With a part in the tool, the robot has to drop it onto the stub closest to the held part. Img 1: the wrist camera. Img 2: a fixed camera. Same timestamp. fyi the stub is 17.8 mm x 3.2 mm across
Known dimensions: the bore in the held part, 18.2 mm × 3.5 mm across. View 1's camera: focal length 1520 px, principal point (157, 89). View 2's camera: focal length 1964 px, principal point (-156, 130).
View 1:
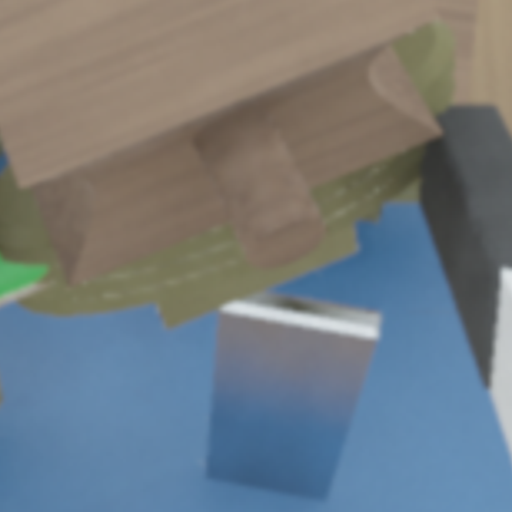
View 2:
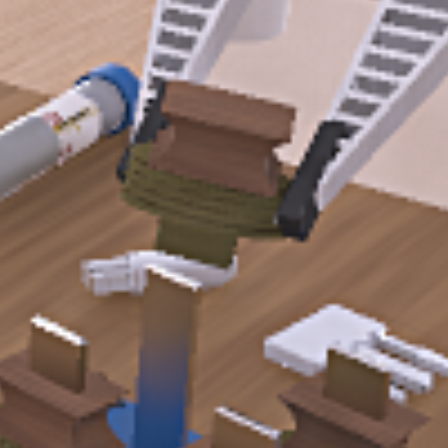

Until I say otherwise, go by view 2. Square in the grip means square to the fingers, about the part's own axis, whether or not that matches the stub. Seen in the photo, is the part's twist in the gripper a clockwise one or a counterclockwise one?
It's a counterclockwise twist.
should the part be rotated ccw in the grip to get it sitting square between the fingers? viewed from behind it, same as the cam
no
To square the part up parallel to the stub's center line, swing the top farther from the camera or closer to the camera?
farther
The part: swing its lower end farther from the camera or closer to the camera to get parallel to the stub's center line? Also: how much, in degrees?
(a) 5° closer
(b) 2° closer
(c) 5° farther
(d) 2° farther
a
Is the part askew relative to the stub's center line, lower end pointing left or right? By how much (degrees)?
left, 8°
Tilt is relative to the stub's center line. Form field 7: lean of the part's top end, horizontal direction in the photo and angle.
Right, 8°
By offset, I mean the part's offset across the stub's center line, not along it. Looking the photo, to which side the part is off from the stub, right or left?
Right
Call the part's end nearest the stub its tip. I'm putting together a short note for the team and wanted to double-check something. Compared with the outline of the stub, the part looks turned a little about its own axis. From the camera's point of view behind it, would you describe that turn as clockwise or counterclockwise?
Counterclockwise
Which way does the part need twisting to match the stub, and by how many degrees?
Clockwise, 32°
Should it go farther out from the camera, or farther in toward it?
Farther out from the camera, 3.8 mm.
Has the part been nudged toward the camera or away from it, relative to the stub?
Toward it
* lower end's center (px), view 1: (250, 264)
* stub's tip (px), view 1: (300, 307)
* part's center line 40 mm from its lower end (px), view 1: (196, 54)
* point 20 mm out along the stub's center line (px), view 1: (315, 227)
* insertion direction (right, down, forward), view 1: [0.00, 0.53, 0.85]
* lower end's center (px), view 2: (192, 254)
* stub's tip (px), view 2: (173, 274)
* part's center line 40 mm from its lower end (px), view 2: (223, 132)
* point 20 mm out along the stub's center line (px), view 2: (179, 210)
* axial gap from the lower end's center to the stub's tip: 8.4 mm
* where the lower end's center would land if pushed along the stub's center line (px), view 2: (190, 281)
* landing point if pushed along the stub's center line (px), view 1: (246, 296)
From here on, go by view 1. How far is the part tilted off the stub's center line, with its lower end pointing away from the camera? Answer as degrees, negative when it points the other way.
0
